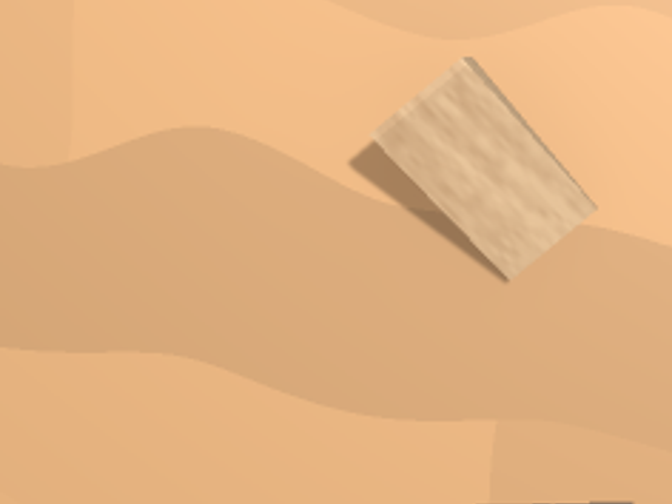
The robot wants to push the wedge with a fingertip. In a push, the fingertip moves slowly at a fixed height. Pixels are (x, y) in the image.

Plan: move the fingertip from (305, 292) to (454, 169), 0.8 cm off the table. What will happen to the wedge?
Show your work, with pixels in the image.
In the image, it goes mostly right.
The center of mass is at (473, 152).
The push's line passes through the center of mass.
Pushing right, through the center of mass, slides it with almost no turn.
Answer: It slides along with almost no turn.
